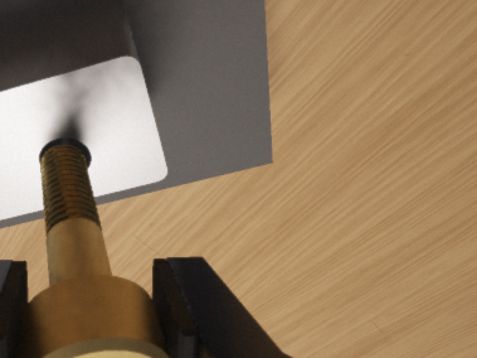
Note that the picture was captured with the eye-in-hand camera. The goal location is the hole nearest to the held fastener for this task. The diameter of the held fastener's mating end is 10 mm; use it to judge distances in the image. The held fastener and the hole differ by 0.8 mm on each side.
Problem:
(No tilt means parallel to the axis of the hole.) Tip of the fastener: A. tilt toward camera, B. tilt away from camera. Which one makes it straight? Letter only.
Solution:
A

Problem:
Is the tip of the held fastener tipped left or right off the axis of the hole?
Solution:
left

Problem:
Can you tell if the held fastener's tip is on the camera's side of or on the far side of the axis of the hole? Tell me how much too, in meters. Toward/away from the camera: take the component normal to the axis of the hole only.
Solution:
0.0006 m to the camera's side

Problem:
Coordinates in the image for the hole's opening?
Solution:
(65, 159)

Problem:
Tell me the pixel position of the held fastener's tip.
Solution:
(62, 163)

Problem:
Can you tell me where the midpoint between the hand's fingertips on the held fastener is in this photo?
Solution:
(90, 289)

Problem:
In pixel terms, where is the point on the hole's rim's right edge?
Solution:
(91, 159)

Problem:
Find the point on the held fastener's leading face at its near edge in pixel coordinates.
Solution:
(62, 144)

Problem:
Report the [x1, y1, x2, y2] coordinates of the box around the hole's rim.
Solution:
[38, 137, 91, 178]

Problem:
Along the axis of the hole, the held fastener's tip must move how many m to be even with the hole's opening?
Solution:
0.0020 m

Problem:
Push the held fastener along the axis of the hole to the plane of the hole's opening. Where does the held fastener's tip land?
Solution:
(63, 157)
